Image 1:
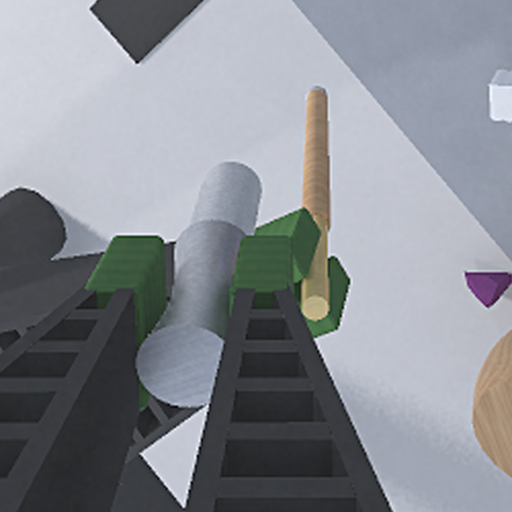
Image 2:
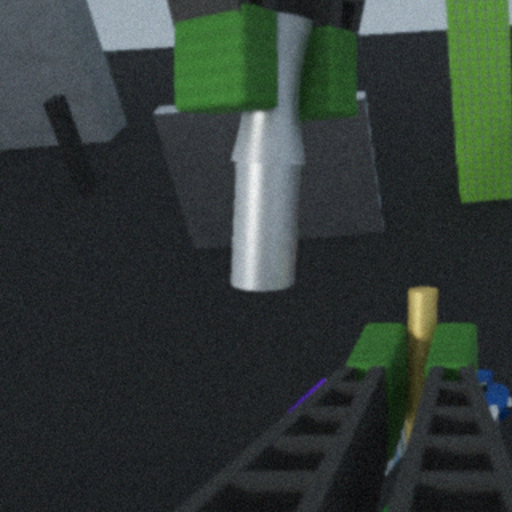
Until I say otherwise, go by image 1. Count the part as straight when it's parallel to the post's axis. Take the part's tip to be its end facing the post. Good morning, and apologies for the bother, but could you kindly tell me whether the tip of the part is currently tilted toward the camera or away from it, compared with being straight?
Toward
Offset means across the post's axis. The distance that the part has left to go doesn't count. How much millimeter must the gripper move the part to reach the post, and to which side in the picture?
18.2 mm to the right
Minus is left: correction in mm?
18.2 mm
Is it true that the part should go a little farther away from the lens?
Yes
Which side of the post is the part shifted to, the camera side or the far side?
The camera side, 23.7 mm.
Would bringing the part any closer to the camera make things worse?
Yes
